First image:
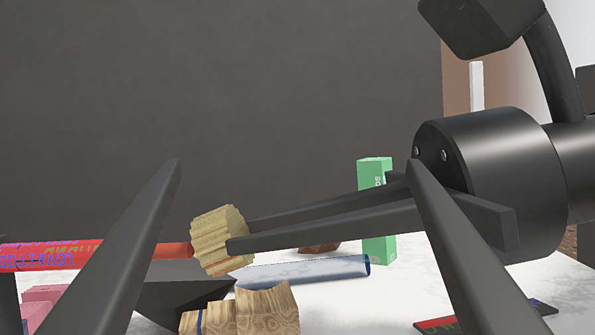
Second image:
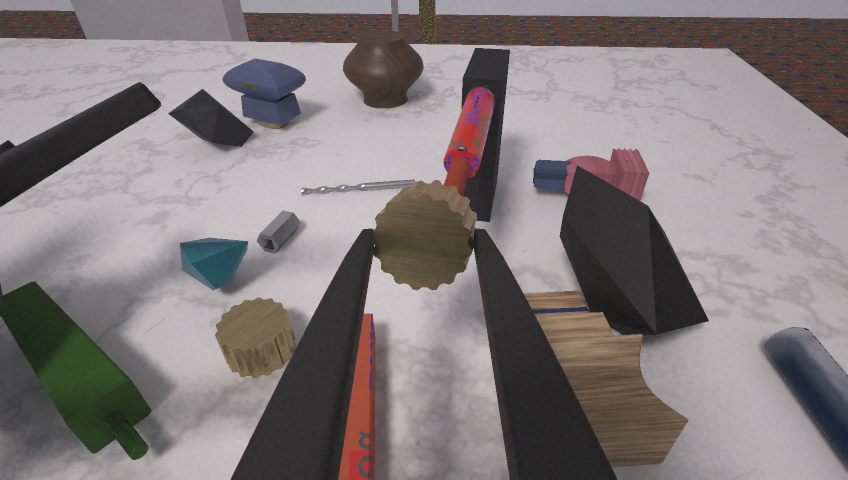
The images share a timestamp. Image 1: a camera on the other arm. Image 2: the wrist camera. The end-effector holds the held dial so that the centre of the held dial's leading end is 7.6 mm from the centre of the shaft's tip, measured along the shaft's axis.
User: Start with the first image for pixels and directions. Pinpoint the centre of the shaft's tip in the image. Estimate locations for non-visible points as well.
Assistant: (193, 250)

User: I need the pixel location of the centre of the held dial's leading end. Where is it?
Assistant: (206, 247)

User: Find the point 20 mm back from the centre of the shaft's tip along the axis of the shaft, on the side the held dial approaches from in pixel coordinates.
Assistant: (234, 248)

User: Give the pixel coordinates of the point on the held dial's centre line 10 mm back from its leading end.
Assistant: (225, 239)

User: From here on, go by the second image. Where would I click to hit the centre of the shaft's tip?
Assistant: (444, 217)

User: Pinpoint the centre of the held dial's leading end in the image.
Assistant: (431, 225)

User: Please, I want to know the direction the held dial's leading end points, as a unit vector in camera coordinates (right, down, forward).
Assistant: [0.20, -0.32, 0.93]

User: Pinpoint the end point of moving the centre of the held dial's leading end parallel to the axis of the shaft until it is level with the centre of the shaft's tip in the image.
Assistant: (436, 211)

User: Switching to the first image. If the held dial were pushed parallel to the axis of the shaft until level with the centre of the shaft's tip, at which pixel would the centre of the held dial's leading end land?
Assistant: (190, 247)

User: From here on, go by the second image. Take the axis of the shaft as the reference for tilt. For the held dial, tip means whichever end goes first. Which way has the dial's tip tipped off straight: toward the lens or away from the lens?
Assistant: Away from the lens, by 19°.

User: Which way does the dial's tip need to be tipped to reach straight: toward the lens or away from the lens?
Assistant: Toward the lens, by 19°.

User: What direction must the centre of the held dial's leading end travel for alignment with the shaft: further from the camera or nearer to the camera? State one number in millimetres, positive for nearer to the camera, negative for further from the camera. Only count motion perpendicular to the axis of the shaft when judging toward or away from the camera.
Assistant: -1
